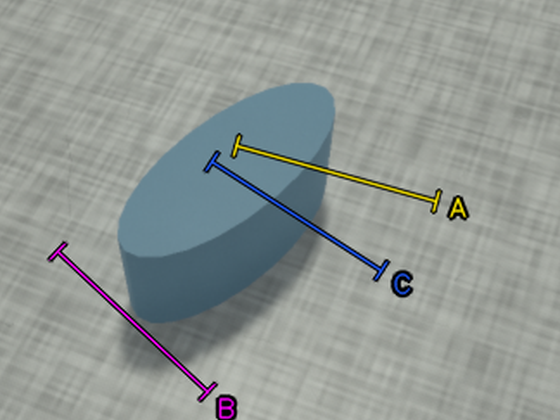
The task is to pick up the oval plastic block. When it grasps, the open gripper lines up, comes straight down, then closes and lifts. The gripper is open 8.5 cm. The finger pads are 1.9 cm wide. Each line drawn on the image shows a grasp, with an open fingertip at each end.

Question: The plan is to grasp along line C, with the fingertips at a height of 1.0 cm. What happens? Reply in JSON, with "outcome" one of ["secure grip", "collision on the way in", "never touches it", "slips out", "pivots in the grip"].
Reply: {"outcome": "secure grip"}
